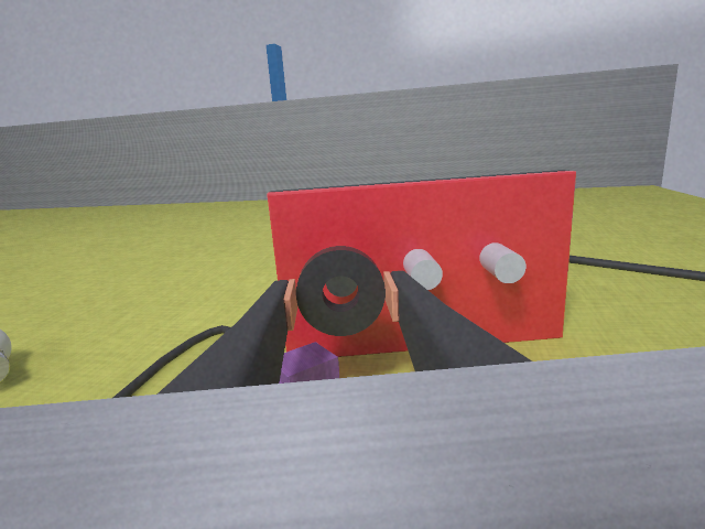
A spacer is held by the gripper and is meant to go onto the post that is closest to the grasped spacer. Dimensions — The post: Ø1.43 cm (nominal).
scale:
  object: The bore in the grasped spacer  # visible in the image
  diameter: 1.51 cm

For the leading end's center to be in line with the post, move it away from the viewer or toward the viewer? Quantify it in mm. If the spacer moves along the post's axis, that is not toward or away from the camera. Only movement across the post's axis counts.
0.7 mm away
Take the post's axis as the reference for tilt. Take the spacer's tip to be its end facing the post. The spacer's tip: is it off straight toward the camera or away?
Away, by 4°.
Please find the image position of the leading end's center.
(340, 287)
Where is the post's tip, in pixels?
(341, 281)
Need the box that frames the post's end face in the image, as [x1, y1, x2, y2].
[325, 266, 357, 296]
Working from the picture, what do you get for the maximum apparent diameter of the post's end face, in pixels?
32
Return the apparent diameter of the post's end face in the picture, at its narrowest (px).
30
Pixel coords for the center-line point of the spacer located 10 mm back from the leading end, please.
(340, 293)
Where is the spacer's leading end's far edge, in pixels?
(343, 326)
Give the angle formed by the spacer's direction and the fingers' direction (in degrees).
3
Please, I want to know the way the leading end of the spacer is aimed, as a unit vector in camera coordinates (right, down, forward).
[-0.05, -0.22, 0.98]
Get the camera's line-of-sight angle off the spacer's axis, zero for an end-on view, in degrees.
16
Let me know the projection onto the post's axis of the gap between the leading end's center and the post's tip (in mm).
8.9
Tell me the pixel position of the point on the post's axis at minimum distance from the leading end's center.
(342, 288)
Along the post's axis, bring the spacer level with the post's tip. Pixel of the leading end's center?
(339, 280)
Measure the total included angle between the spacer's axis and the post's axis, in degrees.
4
